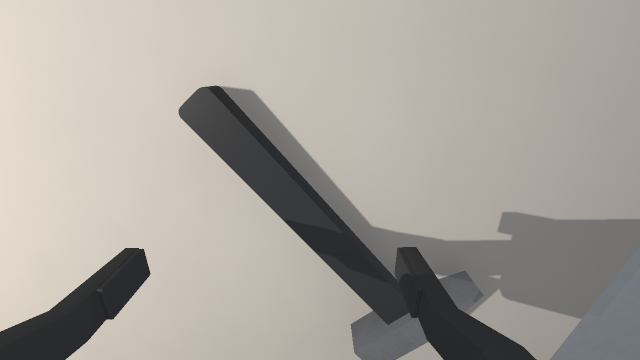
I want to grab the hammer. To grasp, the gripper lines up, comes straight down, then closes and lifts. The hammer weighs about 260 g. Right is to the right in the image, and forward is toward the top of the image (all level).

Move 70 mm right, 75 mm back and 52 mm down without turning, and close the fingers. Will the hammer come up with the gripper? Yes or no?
Yes
